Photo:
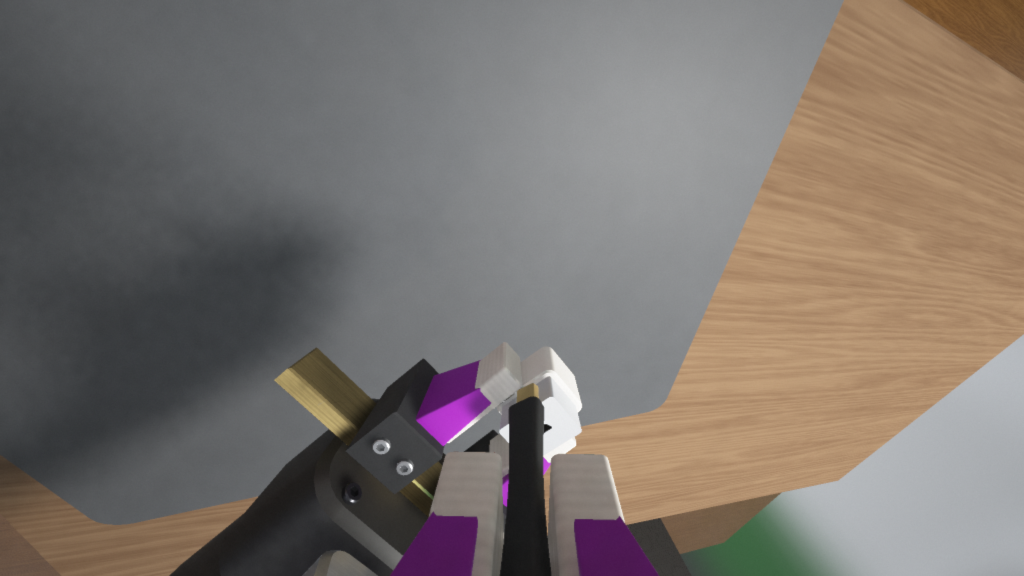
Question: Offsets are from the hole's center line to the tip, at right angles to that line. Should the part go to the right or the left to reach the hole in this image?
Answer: The right
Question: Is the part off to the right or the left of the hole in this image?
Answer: The left
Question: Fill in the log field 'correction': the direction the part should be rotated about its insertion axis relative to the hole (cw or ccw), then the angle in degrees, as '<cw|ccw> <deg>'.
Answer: ccw 9
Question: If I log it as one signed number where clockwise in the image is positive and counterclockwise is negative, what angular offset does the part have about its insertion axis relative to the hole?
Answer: 9°
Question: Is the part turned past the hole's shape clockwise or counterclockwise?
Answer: clockwise
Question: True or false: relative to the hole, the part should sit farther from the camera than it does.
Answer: True
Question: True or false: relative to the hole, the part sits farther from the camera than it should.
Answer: False
